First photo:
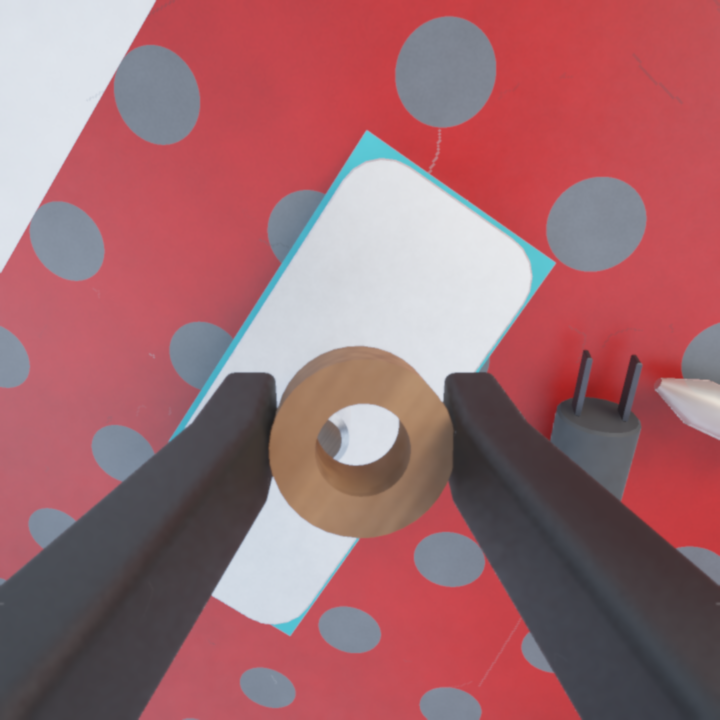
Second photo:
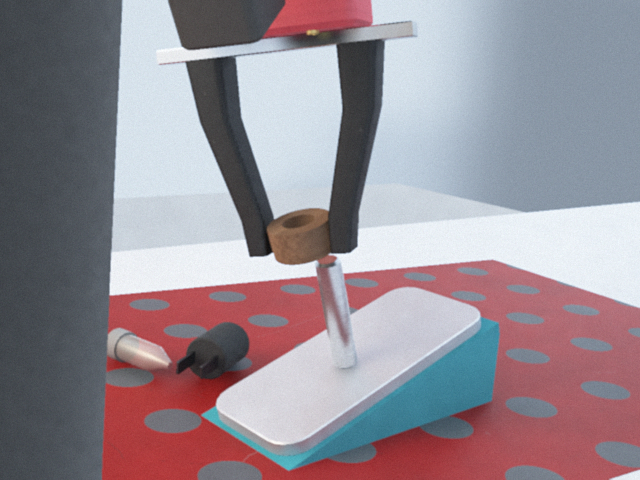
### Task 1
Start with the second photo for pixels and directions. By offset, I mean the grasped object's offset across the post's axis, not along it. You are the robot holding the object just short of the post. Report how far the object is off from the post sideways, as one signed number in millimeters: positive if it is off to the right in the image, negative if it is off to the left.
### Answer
-8 mm

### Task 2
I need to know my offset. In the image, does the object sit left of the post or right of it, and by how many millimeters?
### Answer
Left of it, 8 mm

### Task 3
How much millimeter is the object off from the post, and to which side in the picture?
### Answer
8 mm to the left

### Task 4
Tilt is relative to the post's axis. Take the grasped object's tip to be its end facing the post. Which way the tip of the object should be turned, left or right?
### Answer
It should be turned to the left.

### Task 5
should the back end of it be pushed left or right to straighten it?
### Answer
right

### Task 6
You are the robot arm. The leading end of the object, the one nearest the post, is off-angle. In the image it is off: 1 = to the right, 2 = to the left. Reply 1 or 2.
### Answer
1

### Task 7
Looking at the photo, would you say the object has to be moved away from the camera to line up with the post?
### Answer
Yes

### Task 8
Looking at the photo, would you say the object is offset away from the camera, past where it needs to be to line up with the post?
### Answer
No

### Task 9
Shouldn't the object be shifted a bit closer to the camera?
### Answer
No
